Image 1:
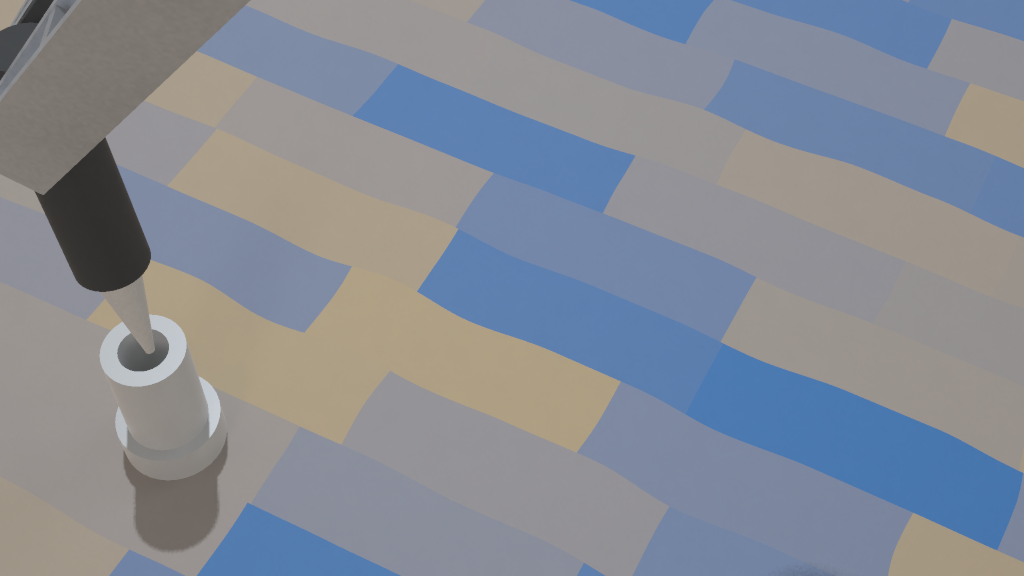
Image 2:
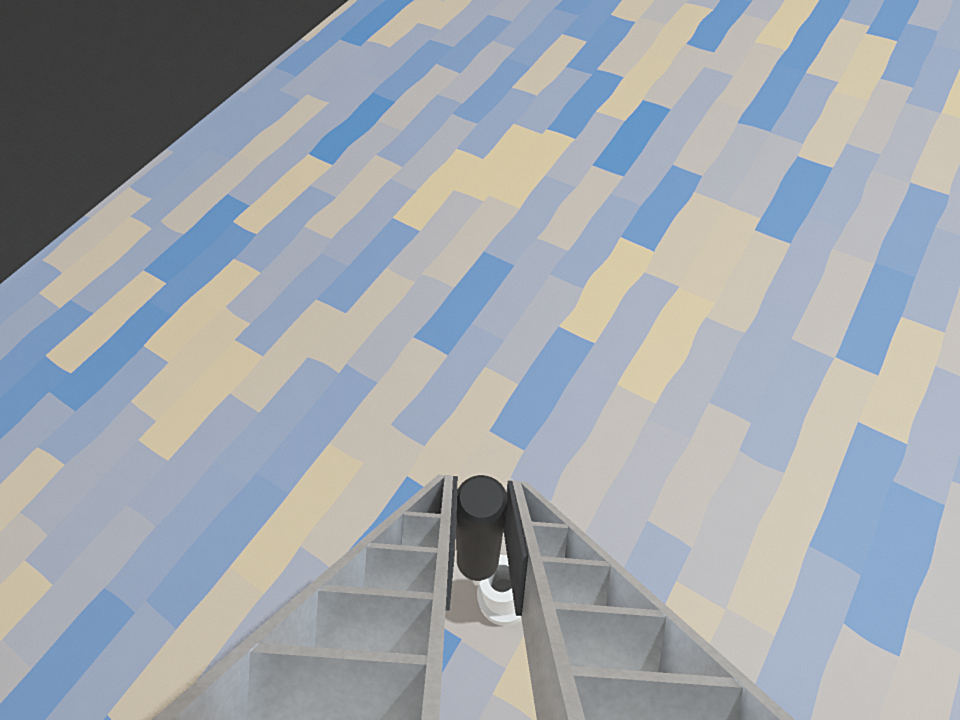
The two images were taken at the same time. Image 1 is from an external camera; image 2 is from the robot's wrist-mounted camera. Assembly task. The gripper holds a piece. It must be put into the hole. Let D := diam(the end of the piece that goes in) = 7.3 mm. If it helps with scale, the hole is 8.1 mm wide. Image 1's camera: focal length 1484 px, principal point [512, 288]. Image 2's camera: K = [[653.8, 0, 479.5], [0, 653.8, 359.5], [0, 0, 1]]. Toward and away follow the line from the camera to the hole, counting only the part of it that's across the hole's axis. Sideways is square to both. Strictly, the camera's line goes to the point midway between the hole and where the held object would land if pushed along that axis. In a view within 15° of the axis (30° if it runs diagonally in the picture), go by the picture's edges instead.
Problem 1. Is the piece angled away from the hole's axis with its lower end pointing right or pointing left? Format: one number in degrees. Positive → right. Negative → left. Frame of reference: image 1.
2
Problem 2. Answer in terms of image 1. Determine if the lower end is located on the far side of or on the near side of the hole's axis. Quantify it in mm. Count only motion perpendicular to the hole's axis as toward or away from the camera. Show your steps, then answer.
Image 1: lower end at [150, 349], hole at [143, 350]
Image 2: lower end at [476, 582], hole at [501, 578]
Let g be the gap along the axis, d the offset away from image 1's camera, and s the offset to the right in image 1
s ≈ 1.0 mm
In image 1 it looks -0.4 mm out along the axis: 0.59 g + 0.81 d = -0.4
In image 2 it looks -7.3 mm across the axis (right is positive): 0.98 d + 0.2 s = -7.3
Solving: g = 9.8 mm, d = -7.7 mm
=> near side, 7.7 mm
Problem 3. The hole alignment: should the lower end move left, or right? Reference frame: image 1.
left
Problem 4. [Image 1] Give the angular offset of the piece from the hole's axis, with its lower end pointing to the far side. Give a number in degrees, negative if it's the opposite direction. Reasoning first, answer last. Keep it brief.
Lower end at [150, 349]
50 mm back along its center line: [42, 101]
If it were straight, that would be at [65, 124]
The difference has a component of 31.1 px to the far side
At about 5.81 px/mm, that's 31.1 / 5.81 = 5.4 mm
Its top leans asin(5.4 / 50) = 6° that way, so its lower end points to the near side
=> -6
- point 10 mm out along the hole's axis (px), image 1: [129, 313]
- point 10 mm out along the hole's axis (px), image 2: [500, 569]
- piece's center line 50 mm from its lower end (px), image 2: [480, 513]
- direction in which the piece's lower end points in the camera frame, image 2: [-0.02, 0.58, 0.81]
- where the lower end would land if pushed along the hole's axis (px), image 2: [478, 590]
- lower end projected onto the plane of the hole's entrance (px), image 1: [163, 385]
